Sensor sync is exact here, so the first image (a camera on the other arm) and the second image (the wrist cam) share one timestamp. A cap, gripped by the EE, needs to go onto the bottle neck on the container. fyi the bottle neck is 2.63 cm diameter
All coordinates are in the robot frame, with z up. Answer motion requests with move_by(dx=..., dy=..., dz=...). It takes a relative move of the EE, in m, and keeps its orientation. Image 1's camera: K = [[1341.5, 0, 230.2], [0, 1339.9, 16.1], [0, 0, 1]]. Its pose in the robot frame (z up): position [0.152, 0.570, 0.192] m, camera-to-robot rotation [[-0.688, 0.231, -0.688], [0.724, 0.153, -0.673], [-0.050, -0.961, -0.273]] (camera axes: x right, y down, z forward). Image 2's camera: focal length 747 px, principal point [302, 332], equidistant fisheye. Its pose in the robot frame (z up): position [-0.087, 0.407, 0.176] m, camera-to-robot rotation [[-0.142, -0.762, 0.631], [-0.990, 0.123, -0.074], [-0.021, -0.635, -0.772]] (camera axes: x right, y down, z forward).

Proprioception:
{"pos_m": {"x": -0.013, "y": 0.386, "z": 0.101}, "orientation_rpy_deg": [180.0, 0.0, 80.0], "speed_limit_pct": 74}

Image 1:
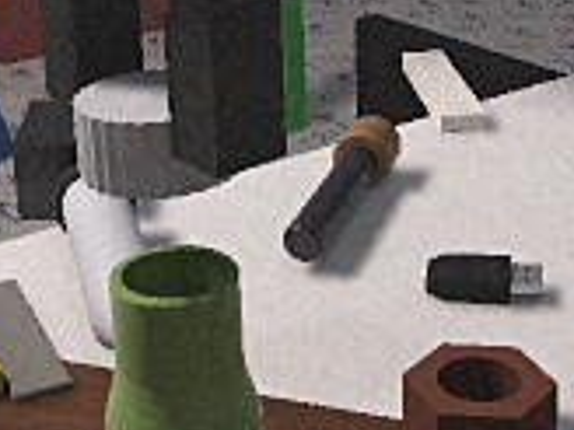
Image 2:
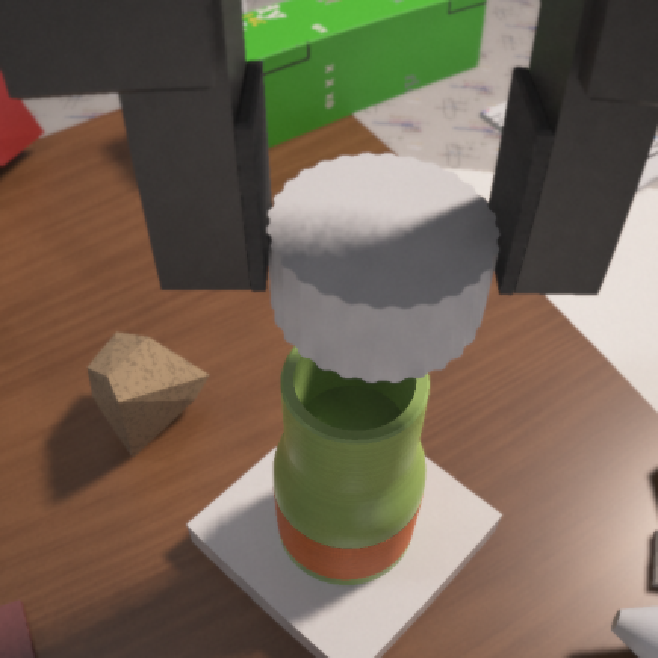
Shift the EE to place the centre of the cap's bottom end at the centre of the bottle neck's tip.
move_by(dx=0.001, dy=0.003, dz=-0.022)
